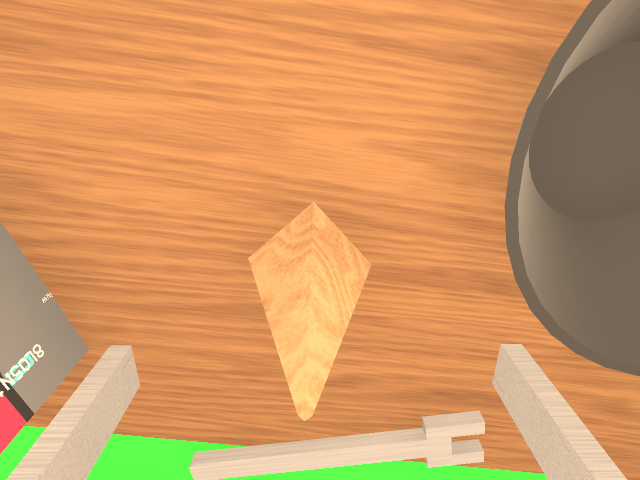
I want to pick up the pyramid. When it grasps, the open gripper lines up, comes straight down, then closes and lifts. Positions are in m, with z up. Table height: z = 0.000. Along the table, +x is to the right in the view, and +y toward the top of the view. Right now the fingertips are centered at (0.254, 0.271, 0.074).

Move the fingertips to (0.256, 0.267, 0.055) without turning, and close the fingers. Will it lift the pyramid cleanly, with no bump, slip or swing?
Yes

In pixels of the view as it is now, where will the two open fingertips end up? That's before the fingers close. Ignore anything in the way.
(169, 333) and (472, 332)
